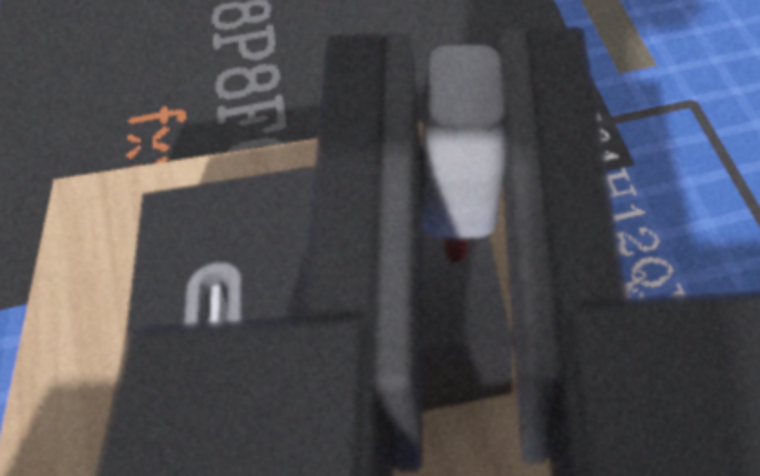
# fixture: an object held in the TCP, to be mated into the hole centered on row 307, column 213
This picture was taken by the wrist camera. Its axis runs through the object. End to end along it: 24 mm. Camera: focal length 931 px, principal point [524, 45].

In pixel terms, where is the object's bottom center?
[455, 230]

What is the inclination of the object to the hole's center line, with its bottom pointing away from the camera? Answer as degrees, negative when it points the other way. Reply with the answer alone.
+6

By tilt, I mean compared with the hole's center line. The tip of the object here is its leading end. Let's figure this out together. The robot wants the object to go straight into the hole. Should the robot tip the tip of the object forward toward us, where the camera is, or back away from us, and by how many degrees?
Forward toward us, 6 degrees.

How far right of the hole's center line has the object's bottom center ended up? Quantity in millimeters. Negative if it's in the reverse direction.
+26.6

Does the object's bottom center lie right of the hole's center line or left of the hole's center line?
right

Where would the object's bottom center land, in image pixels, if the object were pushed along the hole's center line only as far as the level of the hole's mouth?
[458, 265]

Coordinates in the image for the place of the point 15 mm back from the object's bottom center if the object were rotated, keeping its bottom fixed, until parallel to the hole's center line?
[446, 135]

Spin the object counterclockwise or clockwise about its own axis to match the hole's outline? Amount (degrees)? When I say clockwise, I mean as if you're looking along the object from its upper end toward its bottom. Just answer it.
7 degrees counterclockwise

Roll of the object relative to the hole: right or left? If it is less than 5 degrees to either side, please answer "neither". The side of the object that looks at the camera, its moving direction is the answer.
left

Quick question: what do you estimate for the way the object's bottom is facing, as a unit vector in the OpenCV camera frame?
[-0.09, 0.68, 0.72]

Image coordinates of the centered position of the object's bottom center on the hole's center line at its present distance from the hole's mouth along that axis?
[198, 272]

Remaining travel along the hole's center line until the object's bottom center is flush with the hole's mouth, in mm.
6.6 mm
